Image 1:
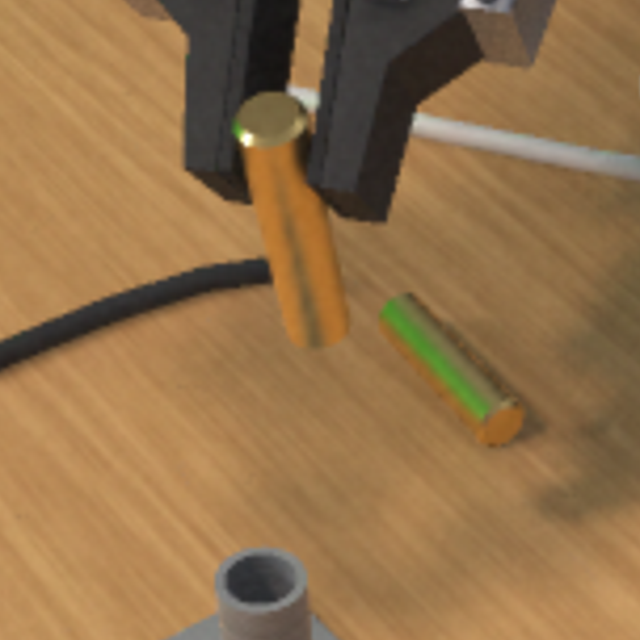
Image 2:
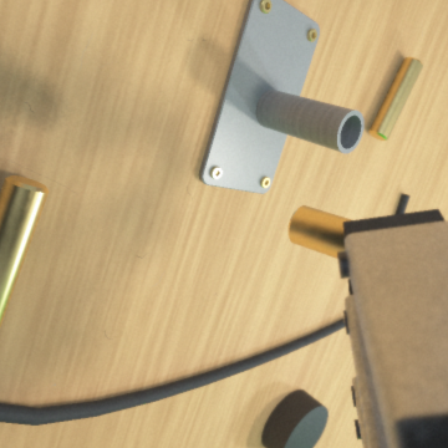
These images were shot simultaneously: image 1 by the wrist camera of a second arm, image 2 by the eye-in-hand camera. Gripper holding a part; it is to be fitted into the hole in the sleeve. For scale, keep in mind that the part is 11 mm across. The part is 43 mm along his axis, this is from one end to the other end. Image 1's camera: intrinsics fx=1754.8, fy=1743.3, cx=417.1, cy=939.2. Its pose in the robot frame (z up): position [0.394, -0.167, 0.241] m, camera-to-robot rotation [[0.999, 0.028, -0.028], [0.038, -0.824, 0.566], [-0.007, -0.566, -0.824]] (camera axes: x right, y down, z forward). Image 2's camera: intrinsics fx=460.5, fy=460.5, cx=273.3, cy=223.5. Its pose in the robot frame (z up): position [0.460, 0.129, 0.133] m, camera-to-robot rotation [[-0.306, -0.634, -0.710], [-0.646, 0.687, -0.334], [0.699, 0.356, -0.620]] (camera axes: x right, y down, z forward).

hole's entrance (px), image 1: (260, 579)
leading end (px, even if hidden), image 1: (319, 327)
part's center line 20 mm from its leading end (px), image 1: (298, 236)
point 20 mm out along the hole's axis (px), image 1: (249, 481)
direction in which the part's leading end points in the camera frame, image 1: [0.12, 0.40, 0.91]
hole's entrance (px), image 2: (350, 132)
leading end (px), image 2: (296, 223)
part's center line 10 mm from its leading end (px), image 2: (328, 233)
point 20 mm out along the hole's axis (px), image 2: (401, 147)
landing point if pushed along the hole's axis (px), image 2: (259, 205)
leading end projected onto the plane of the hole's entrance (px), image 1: (324, 401)
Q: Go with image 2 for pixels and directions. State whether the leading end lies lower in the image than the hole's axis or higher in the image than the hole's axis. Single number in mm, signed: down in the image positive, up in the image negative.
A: 32
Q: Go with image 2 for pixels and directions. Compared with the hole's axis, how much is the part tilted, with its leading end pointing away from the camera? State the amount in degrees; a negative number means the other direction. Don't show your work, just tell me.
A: -11
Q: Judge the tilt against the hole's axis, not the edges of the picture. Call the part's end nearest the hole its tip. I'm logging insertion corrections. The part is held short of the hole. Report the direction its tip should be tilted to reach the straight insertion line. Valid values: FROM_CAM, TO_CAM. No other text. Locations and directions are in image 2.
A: FROM_CAM
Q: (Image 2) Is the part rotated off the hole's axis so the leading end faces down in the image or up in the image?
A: down
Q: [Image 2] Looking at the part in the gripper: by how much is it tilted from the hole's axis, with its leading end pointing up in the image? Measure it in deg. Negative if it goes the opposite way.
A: -5
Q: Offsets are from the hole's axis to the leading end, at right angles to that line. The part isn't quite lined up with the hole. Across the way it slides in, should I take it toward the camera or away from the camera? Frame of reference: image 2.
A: away
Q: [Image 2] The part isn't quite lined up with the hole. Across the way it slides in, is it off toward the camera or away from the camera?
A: toward
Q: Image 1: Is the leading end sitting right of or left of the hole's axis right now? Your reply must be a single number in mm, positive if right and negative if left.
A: 13
